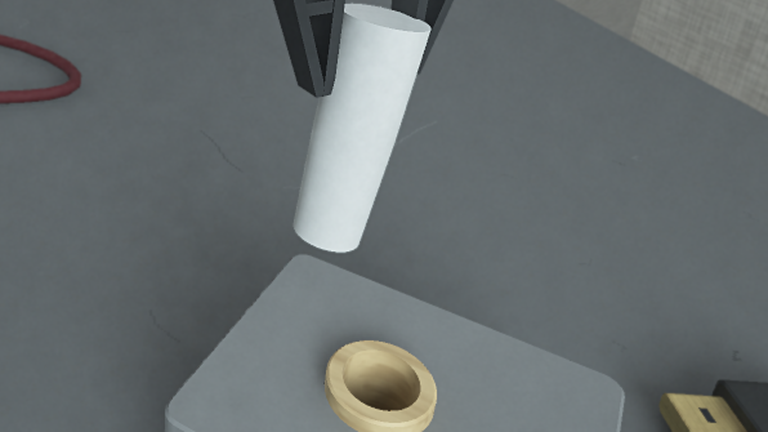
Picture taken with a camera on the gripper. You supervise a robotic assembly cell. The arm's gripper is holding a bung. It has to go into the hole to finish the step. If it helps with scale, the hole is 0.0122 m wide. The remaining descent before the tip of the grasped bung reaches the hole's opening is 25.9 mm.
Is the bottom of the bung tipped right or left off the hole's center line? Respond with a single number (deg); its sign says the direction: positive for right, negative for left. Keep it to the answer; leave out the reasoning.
-7
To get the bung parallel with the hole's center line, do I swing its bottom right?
yes
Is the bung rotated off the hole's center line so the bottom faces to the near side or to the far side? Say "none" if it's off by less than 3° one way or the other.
near side
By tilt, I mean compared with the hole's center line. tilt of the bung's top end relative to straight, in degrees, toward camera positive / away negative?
-7°
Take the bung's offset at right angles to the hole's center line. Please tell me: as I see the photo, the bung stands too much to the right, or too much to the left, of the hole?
Too much to the left
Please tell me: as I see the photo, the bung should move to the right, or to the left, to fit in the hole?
To the right
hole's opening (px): (381, 379)
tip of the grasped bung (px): (326, 232)
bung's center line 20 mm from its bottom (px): (360, 108)
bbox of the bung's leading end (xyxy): [293, 214, 359, 252]
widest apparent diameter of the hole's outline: 81 px
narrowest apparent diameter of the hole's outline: 57 px
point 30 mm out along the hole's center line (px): (407, 220)
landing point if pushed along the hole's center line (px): (310, 365)
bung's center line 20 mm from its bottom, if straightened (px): (340, 110)
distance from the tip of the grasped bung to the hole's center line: 0.0112 m
